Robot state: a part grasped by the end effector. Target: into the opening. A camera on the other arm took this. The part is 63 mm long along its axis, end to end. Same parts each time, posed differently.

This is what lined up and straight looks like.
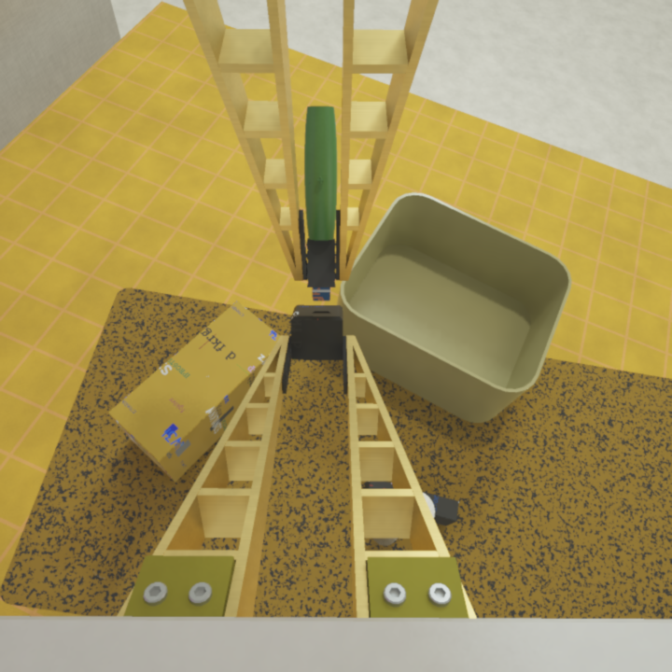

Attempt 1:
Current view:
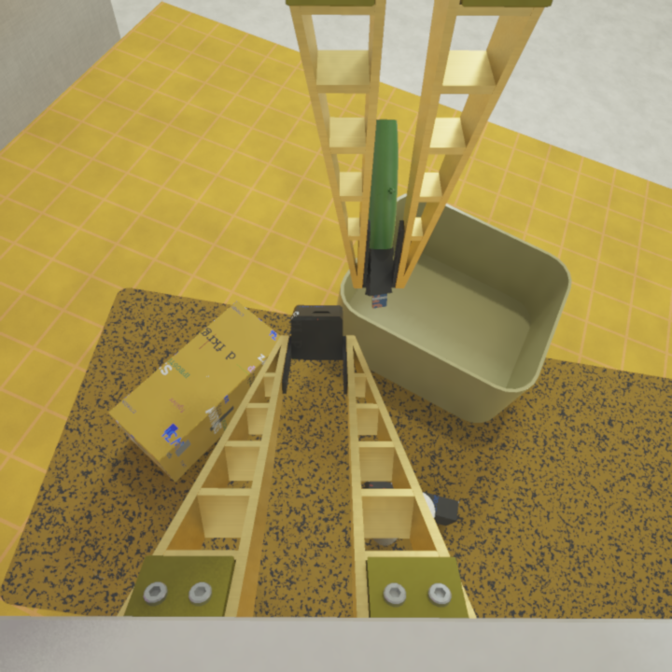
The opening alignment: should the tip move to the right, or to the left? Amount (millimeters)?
Left, 20 mm

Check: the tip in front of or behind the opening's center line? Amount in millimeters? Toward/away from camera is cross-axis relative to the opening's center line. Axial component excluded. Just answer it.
Behind, 4 mm
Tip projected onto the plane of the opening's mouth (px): (378, 309)
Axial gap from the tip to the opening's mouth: 1 mm

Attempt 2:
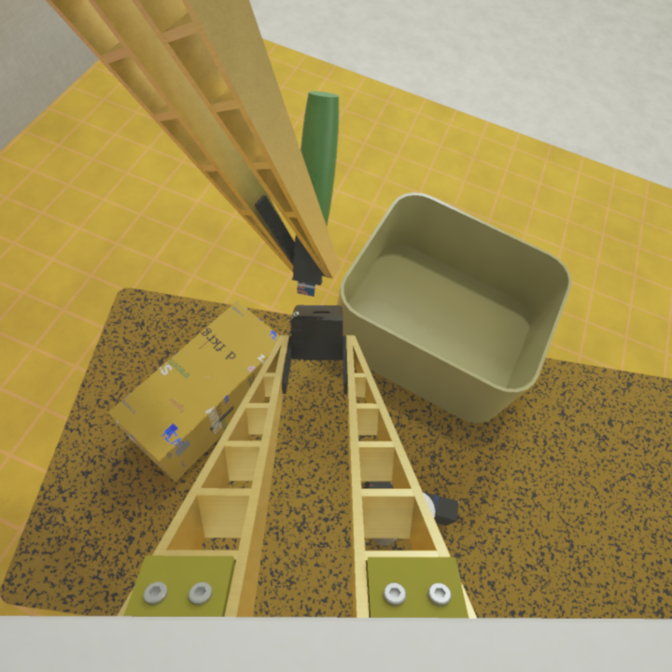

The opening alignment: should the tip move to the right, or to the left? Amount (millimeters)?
Right, 5 mm

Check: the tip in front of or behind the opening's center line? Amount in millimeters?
In front, 5 mm
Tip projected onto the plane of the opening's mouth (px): (306, 316)
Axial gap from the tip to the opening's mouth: 8 mm

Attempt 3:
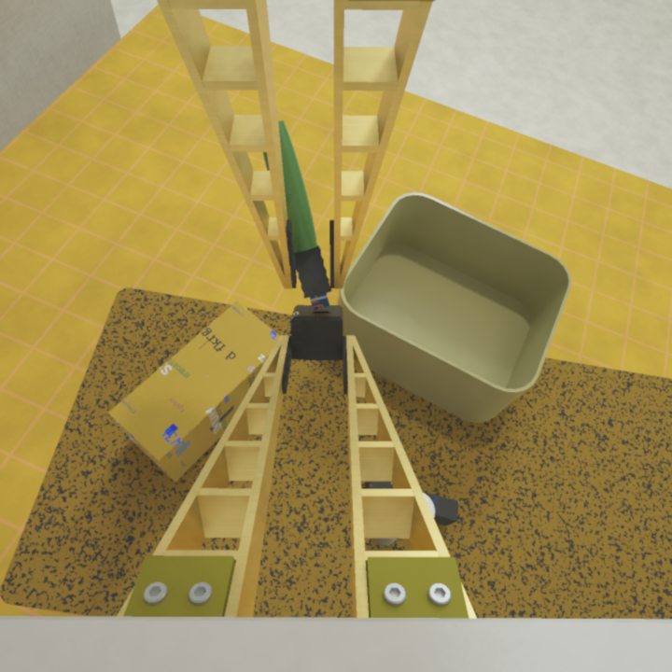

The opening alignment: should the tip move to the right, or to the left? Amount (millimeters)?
0 mm

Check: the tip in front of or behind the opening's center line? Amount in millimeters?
Behind, 1 mm
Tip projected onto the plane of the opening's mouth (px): (321, 311)
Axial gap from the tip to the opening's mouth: 2 mm

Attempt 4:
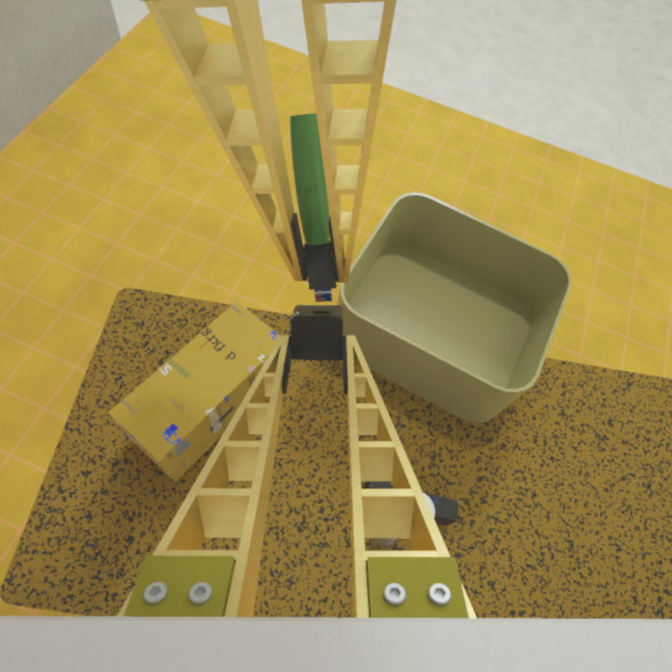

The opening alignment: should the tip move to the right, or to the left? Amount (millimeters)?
Left, 1 mm

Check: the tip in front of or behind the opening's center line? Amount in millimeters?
Behind, 5 mm
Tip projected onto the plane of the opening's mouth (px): (324, 308)
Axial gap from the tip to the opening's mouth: 3 mm

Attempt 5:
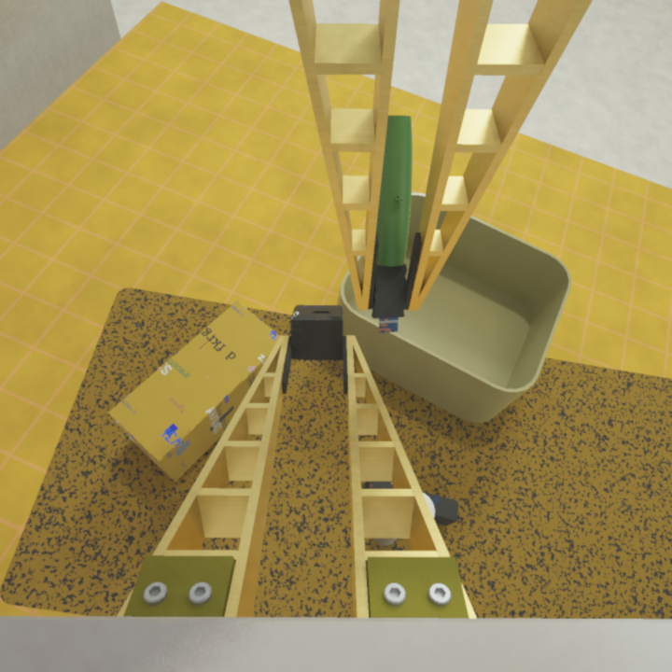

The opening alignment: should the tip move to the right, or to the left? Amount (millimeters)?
Left, 22 mm

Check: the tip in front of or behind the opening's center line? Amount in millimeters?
In front, 21 mm
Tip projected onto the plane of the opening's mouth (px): (387, 331)
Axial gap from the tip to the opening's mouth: 0 mm

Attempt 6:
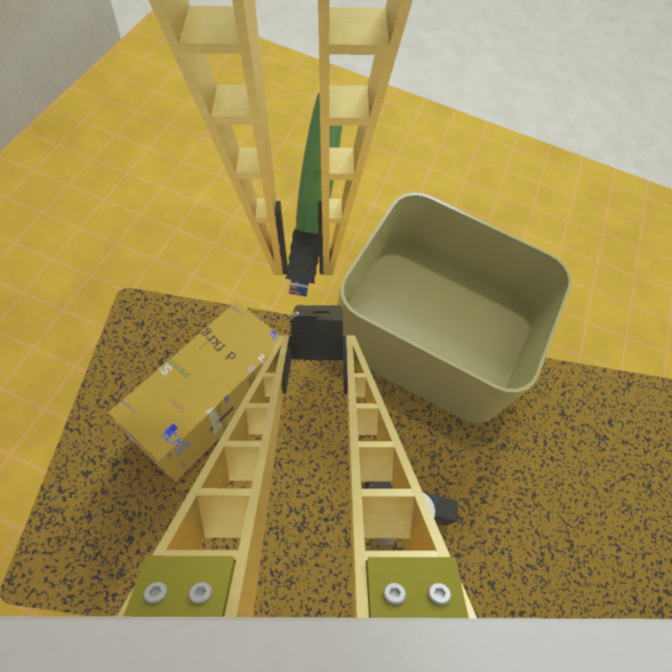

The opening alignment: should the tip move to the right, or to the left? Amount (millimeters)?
Right, 8 mm

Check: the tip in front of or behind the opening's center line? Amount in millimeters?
In front, 7 mm
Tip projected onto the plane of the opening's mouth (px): (298, 317)
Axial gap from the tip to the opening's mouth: 8 mm

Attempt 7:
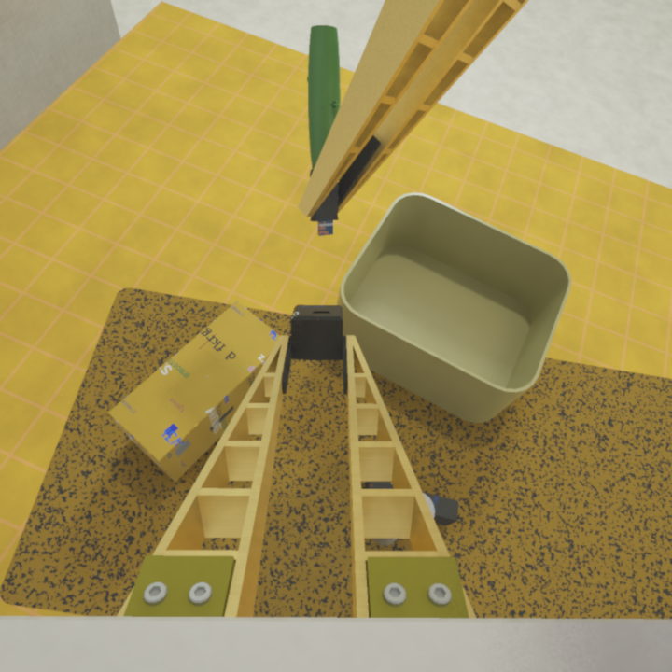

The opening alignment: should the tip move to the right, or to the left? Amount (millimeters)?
Left, 1 mm

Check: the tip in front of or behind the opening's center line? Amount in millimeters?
Behind, 3 mm
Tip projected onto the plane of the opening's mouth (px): (324, 309)
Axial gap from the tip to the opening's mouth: 27 mm
